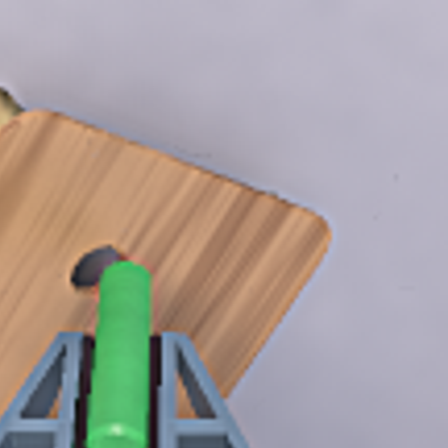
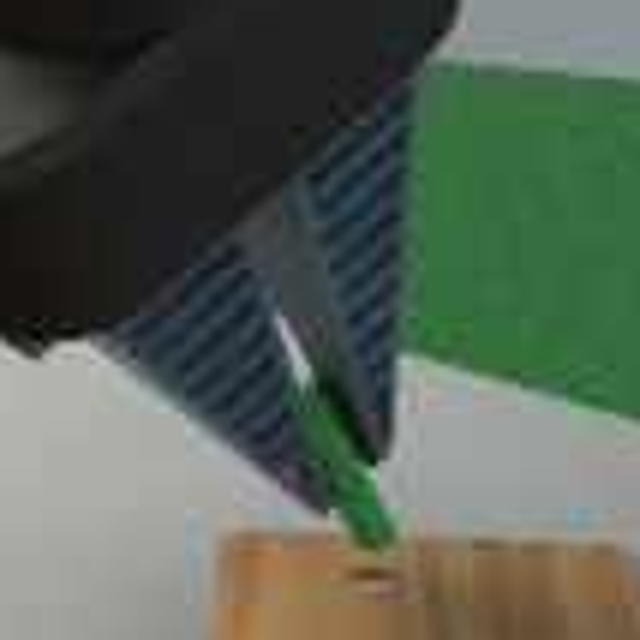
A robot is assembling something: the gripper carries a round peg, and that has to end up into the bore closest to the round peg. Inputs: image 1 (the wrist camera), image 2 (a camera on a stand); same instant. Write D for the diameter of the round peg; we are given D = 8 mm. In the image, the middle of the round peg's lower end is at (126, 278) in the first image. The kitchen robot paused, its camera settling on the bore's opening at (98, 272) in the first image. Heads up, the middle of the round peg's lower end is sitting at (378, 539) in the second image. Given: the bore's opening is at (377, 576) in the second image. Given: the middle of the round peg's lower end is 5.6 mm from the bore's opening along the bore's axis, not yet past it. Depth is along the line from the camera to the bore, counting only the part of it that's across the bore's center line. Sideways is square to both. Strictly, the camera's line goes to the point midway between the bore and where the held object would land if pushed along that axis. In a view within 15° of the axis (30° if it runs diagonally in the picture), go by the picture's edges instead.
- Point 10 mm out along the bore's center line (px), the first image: (128, 309)
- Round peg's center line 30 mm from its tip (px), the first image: (117, 420)
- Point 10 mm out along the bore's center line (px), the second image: (376, 521)
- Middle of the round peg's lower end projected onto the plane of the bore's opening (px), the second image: (379, 570)
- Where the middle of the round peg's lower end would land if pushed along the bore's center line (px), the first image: (110, 258)
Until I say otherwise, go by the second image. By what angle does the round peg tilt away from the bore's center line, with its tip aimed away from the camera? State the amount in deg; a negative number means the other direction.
18
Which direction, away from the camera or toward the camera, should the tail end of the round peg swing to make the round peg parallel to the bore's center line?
Away
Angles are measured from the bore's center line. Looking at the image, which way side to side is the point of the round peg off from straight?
Right
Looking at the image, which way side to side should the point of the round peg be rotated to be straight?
Left
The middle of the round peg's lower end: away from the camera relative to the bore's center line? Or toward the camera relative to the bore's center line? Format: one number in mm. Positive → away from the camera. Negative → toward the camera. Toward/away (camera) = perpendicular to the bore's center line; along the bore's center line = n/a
3.0
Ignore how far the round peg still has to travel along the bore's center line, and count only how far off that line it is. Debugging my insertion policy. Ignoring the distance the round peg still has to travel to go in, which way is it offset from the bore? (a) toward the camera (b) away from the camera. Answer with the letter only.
b
